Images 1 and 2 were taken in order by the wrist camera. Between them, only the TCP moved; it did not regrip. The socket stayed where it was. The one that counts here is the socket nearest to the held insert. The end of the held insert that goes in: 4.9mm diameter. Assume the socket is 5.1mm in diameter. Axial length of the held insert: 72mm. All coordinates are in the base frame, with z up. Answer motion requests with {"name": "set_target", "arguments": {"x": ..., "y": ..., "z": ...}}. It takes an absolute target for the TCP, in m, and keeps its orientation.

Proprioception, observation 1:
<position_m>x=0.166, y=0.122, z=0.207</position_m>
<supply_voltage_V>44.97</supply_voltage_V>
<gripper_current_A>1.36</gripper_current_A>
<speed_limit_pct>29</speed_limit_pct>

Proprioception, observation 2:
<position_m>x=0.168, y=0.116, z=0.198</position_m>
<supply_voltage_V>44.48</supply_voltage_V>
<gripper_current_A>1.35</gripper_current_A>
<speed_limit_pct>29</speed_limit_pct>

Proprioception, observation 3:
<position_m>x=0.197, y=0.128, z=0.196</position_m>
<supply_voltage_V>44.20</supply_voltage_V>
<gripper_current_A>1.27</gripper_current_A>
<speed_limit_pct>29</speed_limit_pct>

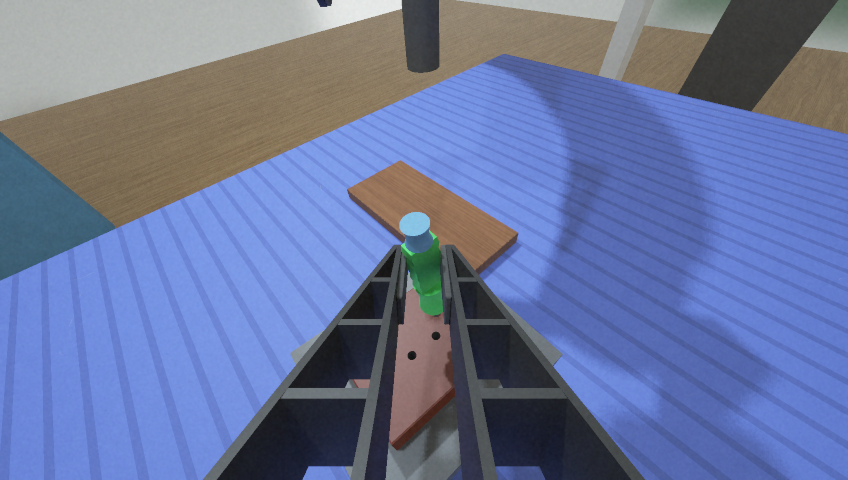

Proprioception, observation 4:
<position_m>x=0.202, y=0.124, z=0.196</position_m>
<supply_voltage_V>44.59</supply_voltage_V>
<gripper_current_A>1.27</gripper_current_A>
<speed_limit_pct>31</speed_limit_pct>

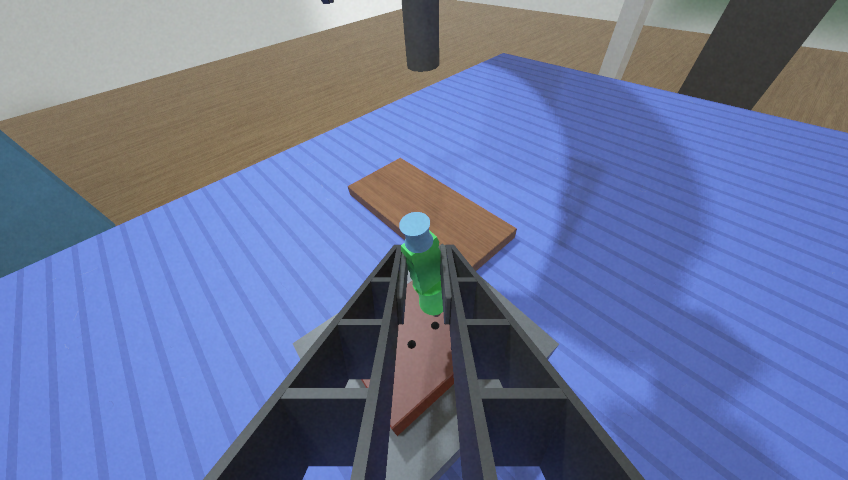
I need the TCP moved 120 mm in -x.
{"name": "set_target", "arguments": {"x": 0.082, "y": 0.124, "z": 0.196}}

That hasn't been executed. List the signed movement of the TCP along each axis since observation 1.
x=0.036, y=0.002, z=-0.011

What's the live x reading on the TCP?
0.202
